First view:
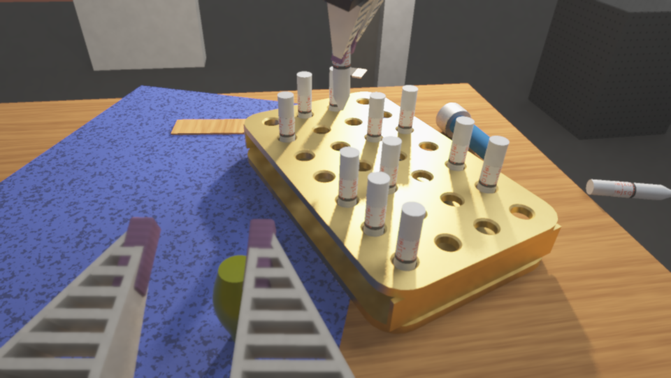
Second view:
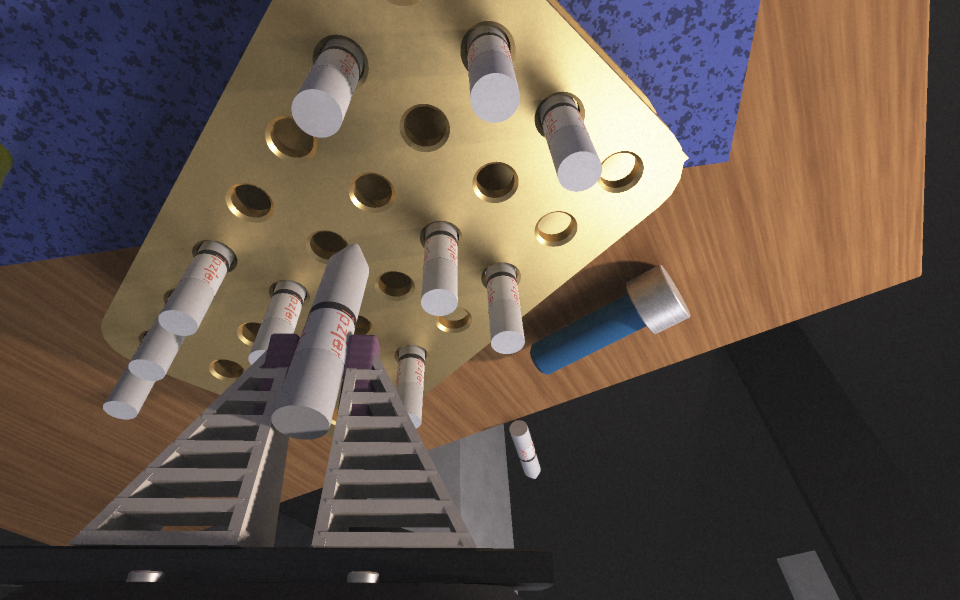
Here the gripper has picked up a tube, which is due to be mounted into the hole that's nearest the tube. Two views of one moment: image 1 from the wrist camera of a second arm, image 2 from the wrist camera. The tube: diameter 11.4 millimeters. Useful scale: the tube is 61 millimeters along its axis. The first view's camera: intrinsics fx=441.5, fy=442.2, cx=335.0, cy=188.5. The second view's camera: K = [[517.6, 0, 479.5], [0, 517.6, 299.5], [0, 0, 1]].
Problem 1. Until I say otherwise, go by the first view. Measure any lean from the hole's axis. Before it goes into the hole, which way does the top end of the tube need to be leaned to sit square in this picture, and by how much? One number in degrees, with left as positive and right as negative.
-2.3°
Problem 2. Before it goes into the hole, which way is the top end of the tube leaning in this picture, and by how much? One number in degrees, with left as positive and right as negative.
2.3°
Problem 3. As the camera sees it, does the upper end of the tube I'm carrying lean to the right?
No
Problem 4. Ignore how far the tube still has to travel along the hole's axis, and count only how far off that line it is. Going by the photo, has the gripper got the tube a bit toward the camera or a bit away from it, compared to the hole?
A bit toward the camera, 1.6 mm.
